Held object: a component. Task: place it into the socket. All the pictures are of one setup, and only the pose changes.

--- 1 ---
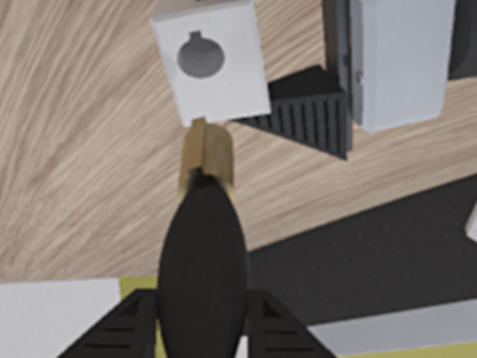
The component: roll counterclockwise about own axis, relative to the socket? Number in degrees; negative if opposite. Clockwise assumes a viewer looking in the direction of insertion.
5
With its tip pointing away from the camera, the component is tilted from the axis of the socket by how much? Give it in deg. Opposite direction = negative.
1
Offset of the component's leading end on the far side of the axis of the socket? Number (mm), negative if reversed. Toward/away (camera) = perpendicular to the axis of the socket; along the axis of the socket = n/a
17
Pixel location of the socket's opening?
[200, 58]
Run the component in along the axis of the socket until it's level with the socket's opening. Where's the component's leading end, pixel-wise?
[210, 101]

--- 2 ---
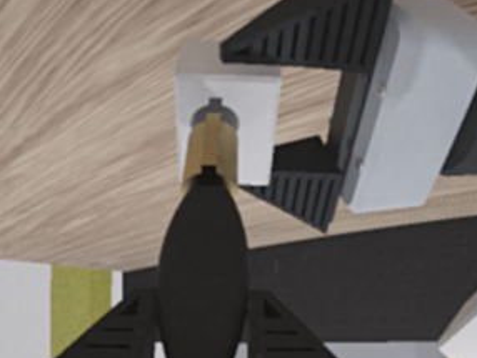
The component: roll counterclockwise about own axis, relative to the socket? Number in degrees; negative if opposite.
0
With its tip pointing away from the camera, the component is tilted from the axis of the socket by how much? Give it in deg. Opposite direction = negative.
0
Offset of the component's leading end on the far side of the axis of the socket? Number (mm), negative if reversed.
0
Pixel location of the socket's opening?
[214, 124]
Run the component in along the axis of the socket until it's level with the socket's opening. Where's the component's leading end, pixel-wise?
[214, 124]

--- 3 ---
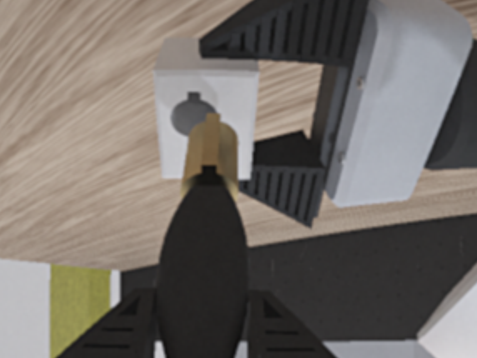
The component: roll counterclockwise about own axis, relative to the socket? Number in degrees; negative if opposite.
0
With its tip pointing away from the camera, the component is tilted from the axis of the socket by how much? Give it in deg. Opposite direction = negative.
0
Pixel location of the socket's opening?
[194, 119]
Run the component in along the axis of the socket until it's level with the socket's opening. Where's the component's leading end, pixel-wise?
[215, 120]

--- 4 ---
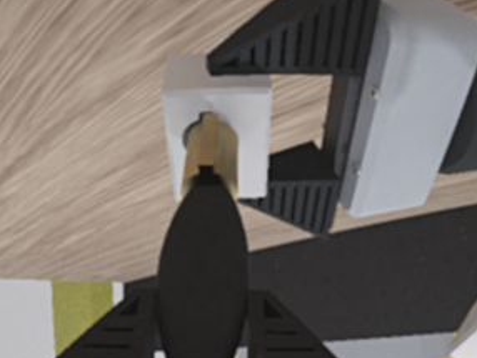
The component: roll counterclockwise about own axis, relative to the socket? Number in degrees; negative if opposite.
2
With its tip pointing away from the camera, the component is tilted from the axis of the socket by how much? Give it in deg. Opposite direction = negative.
0
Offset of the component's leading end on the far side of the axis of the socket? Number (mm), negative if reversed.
-1
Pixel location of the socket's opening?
[206, 139]
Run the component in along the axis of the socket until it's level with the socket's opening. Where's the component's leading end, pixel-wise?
[213, 136]

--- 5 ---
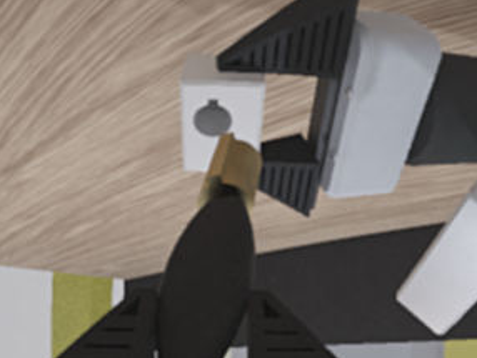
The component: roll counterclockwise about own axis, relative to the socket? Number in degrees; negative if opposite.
20
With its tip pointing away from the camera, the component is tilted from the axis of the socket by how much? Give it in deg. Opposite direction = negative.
5
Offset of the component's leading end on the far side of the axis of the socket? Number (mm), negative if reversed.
-11
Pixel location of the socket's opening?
[212, 121]
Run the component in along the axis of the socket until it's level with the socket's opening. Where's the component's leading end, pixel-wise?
[238, 98]
